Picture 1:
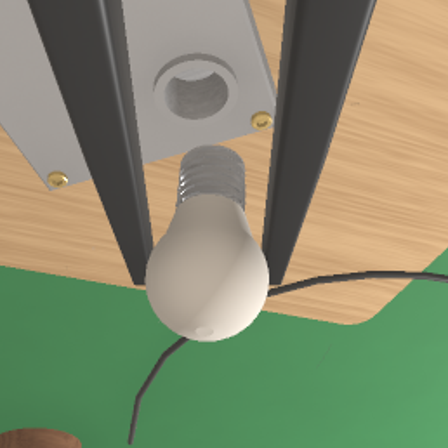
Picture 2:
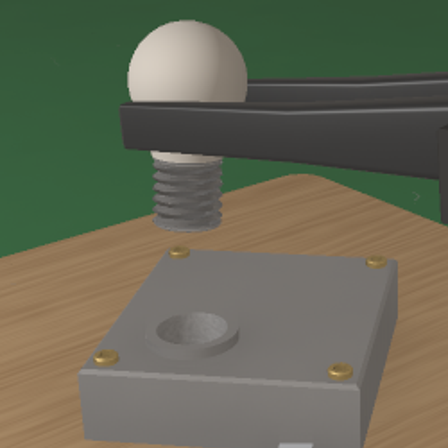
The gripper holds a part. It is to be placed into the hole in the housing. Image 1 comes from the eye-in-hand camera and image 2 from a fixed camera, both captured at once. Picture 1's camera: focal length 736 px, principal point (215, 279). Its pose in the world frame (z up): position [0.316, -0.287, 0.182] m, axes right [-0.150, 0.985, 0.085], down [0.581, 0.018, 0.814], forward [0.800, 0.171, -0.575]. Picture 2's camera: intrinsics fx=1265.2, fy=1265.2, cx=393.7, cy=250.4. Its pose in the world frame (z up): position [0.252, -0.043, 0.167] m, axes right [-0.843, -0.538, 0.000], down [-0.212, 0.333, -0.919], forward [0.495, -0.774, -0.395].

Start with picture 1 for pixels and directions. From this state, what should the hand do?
Swing the part's back end 7° right, pivoting on its leading end. Shift the part 2.2 mm left and 2.0 mm away from the camera. Then guide it straight in.
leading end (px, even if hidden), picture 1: (212, 166)
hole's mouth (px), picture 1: (196, 94)
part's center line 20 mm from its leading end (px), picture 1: (209, 228)
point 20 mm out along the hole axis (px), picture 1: (201, 146)
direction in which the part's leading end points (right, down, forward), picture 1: [0.03, -0.81, 0.58]
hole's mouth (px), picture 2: (192, 328)
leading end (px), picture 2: (187, 223)
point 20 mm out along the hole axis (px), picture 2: (187, 256)
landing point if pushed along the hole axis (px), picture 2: (195, 333)
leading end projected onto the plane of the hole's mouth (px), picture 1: (203, 88)
